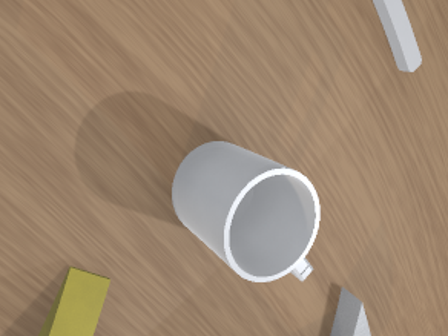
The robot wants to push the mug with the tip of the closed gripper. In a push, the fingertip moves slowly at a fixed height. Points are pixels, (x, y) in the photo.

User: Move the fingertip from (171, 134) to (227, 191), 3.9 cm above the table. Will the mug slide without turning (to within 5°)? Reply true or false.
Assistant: true
